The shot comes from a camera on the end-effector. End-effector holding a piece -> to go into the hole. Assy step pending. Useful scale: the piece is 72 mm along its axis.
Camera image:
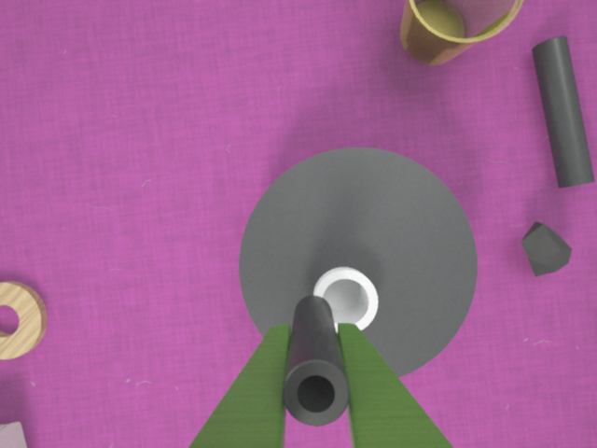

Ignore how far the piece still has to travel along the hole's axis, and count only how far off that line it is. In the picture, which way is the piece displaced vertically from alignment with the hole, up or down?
Down
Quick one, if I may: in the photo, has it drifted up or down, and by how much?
Down, 4.4 mm
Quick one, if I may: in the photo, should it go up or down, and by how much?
Up, 4.4 mm
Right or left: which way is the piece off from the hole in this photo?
It's off to the left.
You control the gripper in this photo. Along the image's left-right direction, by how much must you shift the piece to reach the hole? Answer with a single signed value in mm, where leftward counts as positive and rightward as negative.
-13.4 mm
